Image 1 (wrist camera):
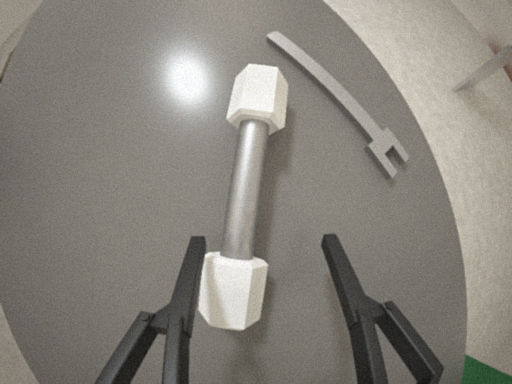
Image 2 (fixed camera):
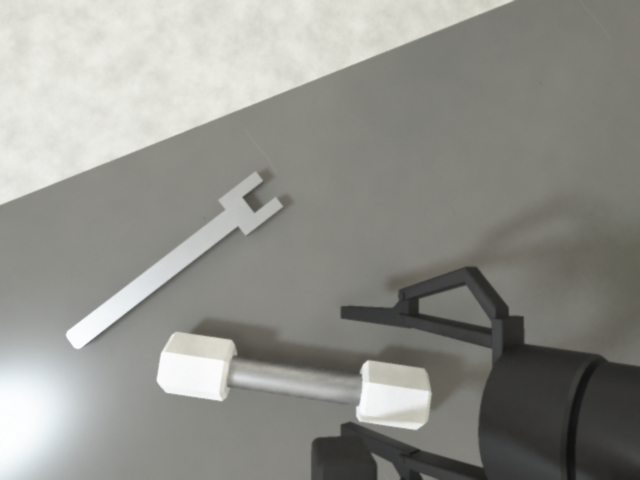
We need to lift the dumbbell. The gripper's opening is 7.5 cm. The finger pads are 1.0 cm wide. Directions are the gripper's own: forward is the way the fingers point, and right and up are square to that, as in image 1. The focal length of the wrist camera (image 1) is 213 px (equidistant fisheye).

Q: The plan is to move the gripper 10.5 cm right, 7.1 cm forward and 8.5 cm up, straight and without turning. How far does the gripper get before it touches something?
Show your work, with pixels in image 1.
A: Path of the gripper's tip: (265, 242) to (382, 101)
Height above the table: 3.8 cm to 3.8 cm
Nothing is in the way.
Answer: All the way
